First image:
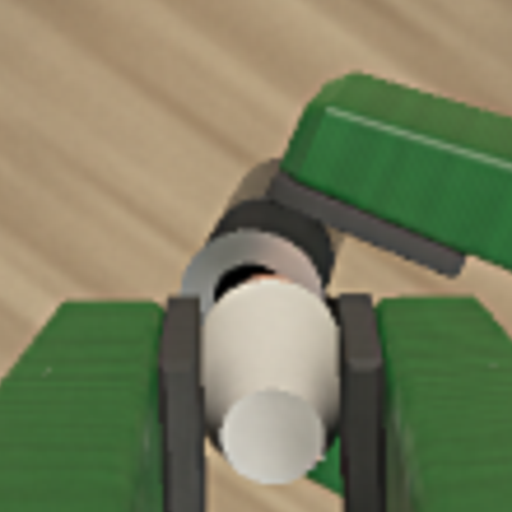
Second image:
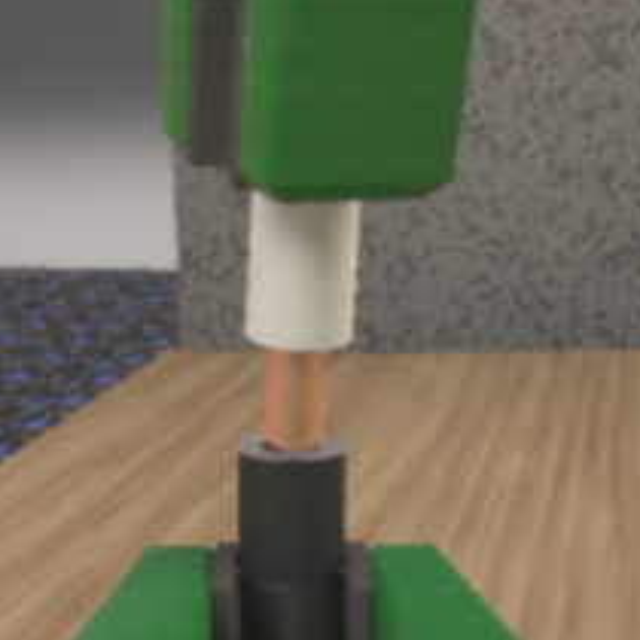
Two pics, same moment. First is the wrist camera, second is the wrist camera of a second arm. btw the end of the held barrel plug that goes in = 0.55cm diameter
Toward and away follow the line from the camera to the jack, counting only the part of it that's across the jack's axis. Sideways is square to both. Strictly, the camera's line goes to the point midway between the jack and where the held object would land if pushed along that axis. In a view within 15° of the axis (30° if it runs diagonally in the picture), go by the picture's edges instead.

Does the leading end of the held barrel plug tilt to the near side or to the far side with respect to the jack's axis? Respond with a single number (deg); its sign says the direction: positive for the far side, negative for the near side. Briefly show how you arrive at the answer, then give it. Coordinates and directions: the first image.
Leading end at [269, 306]
30 mm back along its center line: [272, 425]
If it were straight, that would be at [217, 428]
The difference has a component of 22.9 px to the near side
At about 14.58 px/mm, that's 22.9 / 14.58 = 1.6 mm
Its rear end leans asin(1.6 / 30) = 3° that way, so its leading end points to the far side
Answer: 3

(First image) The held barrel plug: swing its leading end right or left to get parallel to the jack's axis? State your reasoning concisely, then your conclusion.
Leading end at [269, 306]
30 mm back along its center line: [272, 425]
If it were straight, that would be at [217, 428]
The difference has a component of 48.9 px right
At about 15.87 px/mm, that's 48.9 / 15.87 = 3.1 mm
Its rear end leans asin(3.1 / 30) = 6° that way, so its leading end points left
Answer: Right

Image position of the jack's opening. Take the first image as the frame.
[251, 299]

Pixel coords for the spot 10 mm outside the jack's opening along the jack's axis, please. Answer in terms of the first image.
[235, 335]

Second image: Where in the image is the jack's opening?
[290, 446]

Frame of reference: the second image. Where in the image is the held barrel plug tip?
[292, 445]

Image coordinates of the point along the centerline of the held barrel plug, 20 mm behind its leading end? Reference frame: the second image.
[303, 241]

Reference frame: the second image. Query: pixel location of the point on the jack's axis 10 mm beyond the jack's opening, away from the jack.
[290, 343]

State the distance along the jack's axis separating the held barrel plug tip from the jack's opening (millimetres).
0.4 mm

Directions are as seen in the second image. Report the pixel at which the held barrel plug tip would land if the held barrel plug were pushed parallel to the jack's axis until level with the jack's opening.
[292, 449]

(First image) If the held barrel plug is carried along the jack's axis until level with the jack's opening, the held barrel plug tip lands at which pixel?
[269, 304]
